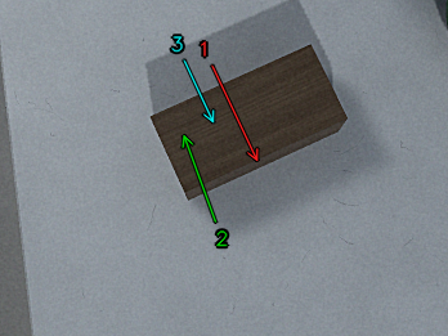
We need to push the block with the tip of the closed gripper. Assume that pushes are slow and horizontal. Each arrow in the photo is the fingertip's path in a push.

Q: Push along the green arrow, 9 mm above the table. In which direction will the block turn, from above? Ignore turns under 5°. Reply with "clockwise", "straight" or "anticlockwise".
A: clockwise
